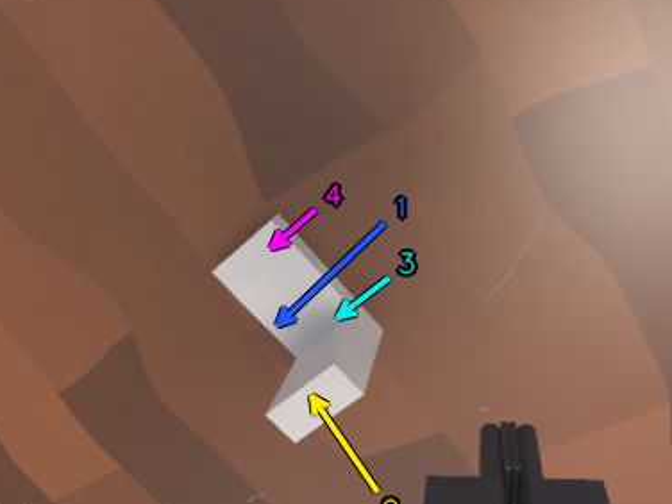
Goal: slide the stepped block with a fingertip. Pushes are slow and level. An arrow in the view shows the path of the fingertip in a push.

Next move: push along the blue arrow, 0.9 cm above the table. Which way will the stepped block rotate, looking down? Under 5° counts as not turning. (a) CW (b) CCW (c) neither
b
